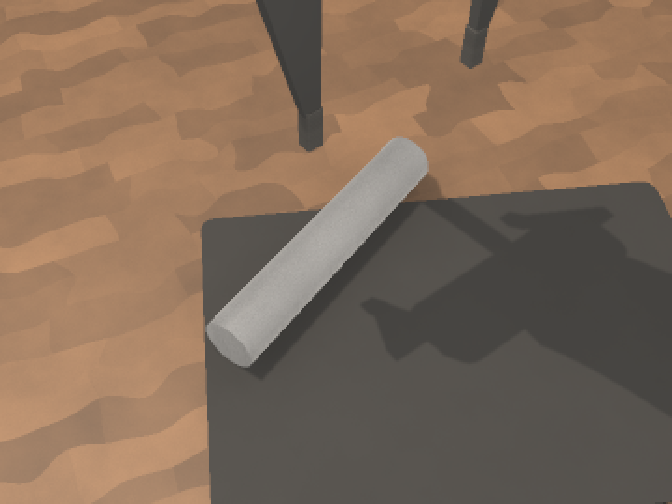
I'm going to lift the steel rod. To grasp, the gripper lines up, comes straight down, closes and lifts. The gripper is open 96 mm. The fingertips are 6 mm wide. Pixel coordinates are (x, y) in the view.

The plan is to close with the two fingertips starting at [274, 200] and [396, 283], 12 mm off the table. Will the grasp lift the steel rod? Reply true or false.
true
